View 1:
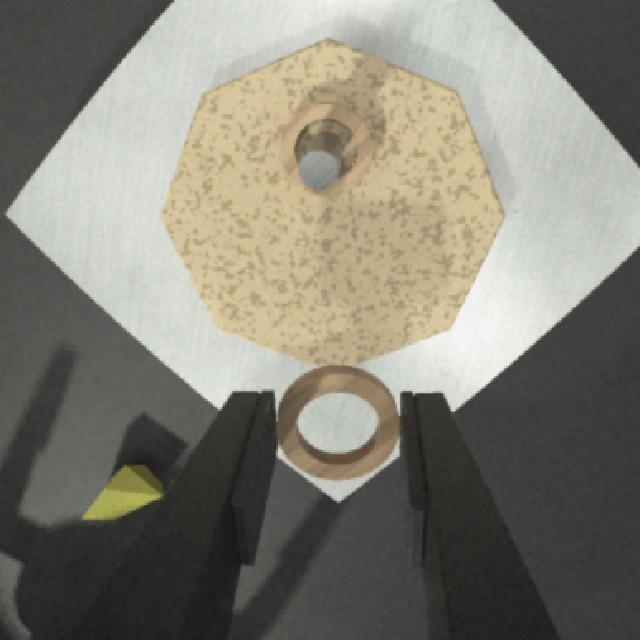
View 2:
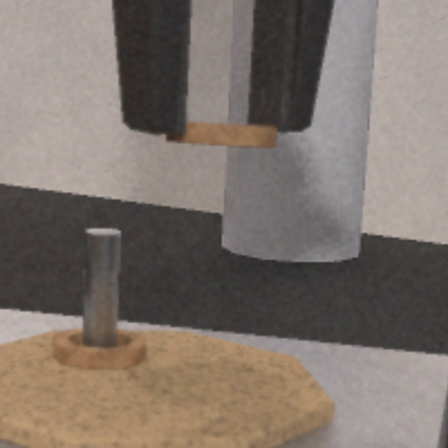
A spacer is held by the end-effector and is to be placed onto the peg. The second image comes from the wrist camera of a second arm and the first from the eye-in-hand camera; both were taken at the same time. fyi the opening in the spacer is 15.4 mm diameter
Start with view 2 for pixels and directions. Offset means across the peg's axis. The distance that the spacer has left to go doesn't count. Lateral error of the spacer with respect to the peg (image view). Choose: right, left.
Right
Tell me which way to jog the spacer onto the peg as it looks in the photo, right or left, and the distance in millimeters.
Left, 25 millimeters
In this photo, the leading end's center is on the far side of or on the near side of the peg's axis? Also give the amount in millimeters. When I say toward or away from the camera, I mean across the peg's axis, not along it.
35 mm to the near side
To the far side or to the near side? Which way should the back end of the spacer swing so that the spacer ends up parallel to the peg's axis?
near side
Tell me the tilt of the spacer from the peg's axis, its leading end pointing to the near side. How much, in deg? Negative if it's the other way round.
6
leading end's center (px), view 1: (337, 418)
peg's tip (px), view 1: (318, 170)
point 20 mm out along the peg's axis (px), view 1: (310, 192)
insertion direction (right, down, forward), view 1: [0.00, -0.27, 0.96]
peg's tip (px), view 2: (103, 231)
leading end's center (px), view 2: (220, 145)
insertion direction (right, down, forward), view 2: [-0.04, 0.98, 0.21]
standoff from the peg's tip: 25 mm
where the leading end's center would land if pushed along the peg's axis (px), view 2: (214, 265)
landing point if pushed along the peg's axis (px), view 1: (342, 358)
